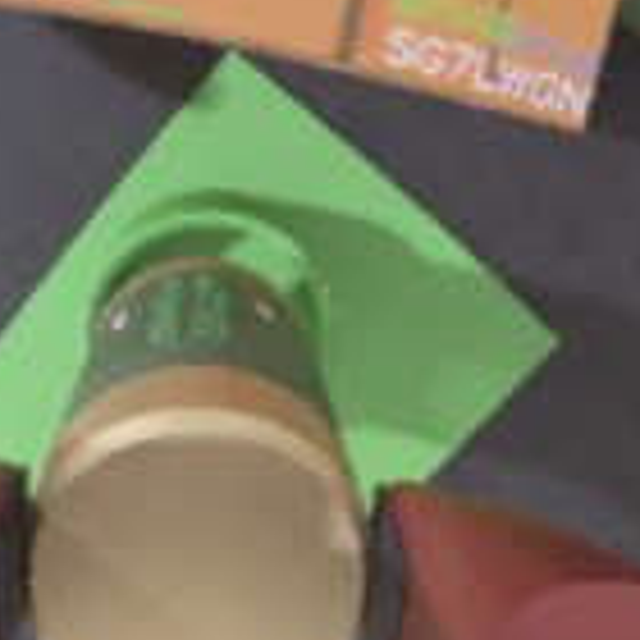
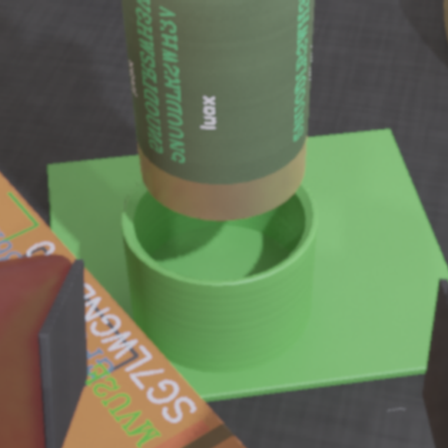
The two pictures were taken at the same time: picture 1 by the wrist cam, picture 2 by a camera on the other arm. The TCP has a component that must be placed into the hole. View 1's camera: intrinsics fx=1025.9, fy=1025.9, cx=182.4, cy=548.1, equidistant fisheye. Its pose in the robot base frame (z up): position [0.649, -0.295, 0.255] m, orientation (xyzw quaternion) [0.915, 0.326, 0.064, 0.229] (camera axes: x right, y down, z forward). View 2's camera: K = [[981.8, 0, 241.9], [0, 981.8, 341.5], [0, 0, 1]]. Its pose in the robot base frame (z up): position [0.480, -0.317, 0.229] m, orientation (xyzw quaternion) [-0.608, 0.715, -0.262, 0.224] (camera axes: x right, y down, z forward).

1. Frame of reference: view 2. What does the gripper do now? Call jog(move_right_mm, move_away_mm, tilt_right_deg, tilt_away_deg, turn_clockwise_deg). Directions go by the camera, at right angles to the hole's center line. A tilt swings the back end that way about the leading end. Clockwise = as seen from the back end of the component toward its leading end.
jog(-1.3, 0.5, 0, 0, 0)
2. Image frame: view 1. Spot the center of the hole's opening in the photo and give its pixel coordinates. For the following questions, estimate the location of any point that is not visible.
(209, 338)
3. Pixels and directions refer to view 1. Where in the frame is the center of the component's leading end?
(201, 362)
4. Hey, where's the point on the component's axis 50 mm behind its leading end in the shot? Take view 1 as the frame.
(199, 456)
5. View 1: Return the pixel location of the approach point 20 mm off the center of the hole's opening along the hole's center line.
(208, 366)
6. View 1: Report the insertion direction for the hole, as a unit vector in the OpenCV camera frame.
[0.03, -0.46, 0.89]
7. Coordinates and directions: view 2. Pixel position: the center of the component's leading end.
(223, 170)
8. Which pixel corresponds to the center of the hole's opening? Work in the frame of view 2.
(219, 212)
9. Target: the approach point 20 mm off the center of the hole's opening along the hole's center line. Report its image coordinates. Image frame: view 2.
(218, 157)
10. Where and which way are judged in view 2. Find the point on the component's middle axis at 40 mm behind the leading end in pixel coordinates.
(219, 39)
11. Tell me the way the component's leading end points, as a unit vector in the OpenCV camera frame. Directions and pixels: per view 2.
[0.01, 0.65, 0.76]
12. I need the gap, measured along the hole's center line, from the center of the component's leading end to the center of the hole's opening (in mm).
15.8 mm
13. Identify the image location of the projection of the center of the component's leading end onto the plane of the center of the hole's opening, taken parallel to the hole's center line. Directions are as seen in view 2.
(224, 214)
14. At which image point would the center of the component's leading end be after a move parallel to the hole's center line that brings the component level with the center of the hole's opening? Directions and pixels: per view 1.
(203, 340)
